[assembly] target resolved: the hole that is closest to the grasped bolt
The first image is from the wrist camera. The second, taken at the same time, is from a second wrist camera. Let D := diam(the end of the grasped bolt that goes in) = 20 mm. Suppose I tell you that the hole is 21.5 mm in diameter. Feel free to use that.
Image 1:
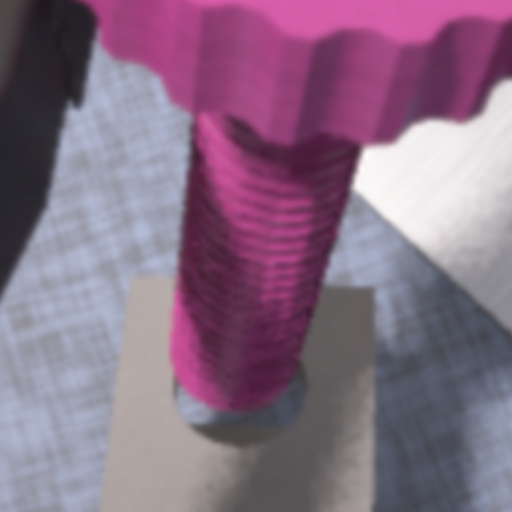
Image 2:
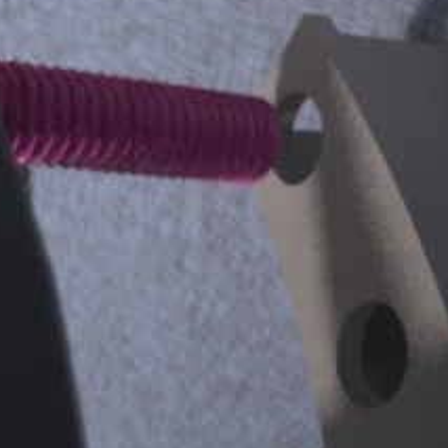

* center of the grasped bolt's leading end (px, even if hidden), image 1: [233, 355]
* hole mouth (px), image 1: [240, 385]
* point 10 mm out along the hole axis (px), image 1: [238, 359]
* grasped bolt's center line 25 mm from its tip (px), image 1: [248, 281]
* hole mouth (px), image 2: [293, 138]
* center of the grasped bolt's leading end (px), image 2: [255, 140]
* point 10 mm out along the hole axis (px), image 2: [261, 138]
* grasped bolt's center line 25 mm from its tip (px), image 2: [168, 130]
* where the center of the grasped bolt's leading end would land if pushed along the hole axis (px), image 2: [292, 141]
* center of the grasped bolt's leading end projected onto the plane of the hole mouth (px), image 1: [234, 385]
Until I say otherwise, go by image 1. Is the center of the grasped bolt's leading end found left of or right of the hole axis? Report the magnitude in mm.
0.9 mm left
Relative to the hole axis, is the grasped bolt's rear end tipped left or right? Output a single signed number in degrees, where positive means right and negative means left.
6
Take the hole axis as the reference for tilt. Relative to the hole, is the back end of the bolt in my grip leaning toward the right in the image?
Yes
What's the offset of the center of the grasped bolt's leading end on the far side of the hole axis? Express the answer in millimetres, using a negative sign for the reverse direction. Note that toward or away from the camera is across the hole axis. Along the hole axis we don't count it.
0.1
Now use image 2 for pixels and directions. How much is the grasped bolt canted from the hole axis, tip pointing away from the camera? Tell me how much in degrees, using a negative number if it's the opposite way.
5
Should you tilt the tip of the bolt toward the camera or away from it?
toward
